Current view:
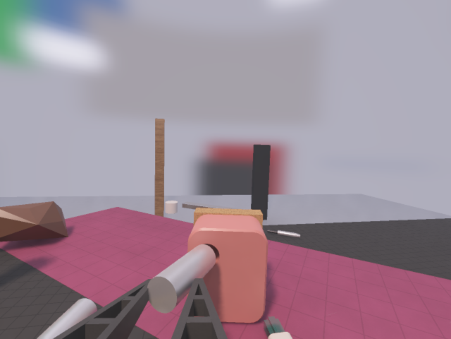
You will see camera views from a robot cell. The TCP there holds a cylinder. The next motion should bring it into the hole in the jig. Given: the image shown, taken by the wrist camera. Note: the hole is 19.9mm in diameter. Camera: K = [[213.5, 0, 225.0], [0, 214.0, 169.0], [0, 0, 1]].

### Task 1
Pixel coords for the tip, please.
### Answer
[204, 257]

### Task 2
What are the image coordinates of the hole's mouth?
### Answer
[206, 256]

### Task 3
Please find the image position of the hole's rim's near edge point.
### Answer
[209, 244]

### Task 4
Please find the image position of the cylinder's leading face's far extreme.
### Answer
[201, 268]

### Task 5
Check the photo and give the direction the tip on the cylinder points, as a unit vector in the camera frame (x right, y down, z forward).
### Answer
[0.35, -0.01, 0.94]

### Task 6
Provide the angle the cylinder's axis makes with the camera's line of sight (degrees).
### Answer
34.1

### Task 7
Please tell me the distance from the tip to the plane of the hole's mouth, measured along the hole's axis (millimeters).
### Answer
5.0

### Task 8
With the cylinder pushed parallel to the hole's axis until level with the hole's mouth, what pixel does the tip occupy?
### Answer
[204, 253]

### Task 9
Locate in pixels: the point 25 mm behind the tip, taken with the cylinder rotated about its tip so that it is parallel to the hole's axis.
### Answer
[199, 276]

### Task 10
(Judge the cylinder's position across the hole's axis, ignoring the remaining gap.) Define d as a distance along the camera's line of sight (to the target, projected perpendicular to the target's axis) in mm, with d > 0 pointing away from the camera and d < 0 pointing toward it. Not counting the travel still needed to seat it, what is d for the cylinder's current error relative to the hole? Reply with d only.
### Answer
-1.4

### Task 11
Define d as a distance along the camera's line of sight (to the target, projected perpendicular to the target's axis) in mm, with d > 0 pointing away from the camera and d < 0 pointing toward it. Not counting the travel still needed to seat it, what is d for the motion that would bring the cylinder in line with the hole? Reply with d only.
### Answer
1.4

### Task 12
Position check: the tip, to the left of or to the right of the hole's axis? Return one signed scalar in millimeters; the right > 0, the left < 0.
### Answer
-1.8

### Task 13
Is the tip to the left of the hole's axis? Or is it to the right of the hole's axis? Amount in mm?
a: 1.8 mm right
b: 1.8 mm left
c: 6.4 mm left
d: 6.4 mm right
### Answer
b

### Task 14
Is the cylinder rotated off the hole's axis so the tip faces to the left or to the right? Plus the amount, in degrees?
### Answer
20.2° right

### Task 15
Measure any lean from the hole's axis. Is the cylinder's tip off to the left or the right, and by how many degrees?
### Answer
The right, 20.2°

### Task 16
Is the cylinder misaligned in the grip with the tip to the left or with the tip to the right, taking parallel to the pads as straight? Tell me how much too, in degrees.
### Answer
20.1° right
